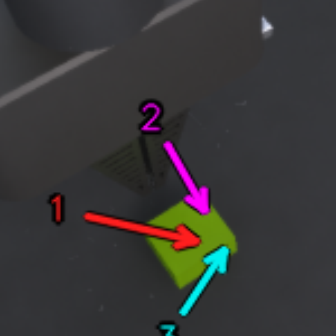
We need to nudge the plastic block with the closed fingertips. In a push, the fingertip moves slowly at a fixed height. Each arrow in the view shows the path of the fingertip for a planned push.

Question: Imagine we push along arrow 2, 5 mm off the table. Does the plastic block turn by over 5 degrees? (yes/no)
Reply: yes
